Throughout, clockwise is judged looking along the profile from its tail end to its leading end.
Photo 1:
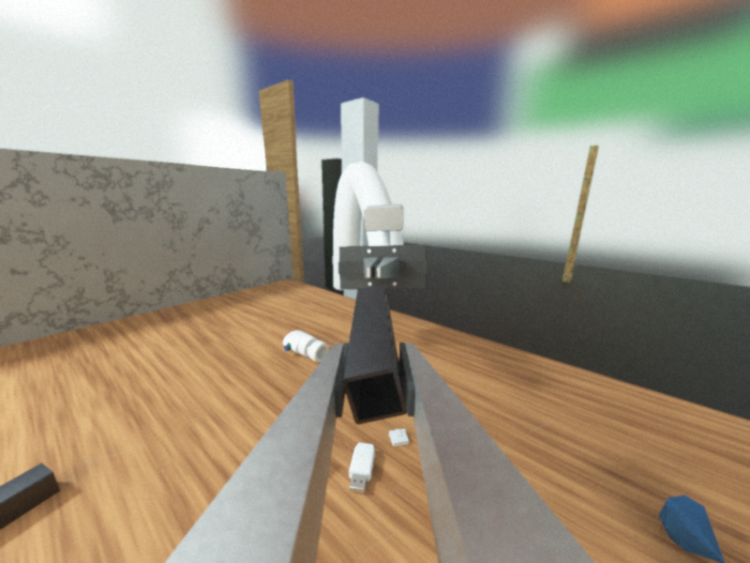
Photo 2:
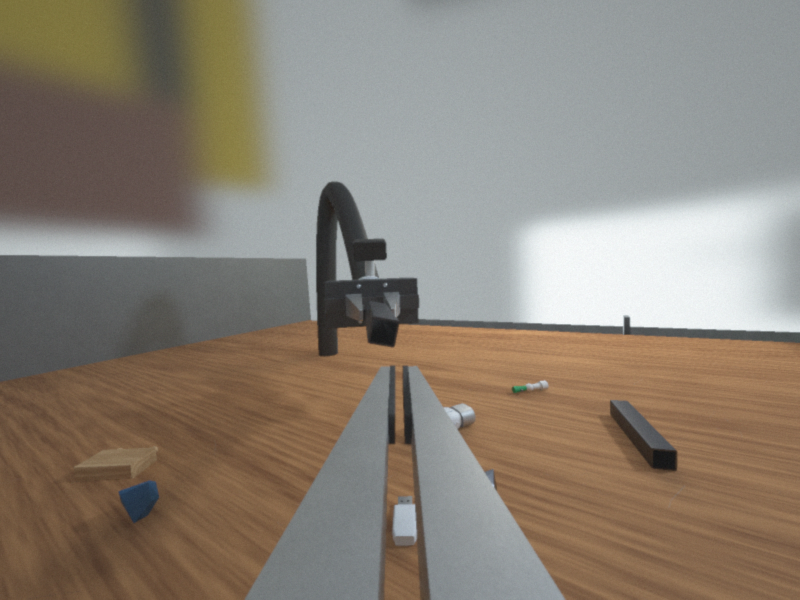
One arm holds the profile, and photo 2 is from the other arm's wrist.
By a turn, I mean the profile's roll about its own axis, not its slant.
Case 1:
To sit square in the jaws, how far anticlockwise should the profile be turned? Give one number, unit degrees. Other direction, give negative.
-13.7
